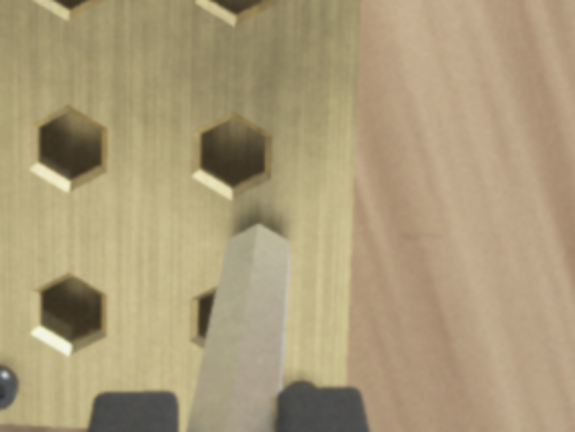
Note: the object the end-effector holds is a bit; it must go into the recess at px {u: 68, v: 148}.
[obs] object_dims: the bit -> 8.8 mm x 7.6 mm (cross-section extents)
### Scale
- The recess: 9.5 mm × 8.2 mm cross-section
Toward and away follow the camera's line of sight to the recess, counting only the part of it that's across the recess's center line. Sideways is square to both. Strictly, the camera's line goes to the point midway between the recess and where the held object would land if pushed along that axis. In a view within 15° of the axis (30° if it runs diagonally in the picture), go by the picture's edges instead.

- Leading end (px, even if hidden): (258, 256)
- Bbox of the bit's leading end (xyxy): [232, 228, 285, 283]
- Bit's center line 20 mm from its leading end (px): (248, 329)
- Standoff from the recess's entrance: 2.5 mm
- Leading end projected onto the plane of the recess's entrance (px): (259, 248)

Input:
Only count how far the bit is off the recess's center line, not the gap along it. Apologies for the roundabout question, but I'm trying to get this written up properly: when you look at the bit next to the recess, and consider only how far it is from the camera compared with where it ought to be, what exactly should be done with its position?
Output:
Move it closer to the camera

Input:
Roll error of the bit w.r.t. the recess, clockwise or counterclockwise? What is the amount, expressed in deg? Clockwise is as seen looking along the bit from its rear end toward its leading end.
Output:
2° counterclockwise

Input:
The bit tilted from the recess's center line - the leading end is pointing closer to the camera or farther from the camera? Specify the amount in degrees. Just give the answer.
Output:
1° farther

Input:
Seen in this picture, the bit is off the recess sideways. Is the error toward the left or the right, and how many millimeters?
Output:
Toward the right, 26.9 mm

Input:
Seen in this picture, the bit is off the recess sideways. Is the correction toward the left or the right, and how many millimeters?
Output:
Toward the left, 26.9 mm
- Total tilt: 1°
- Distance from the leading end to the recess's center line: 27.1 mm
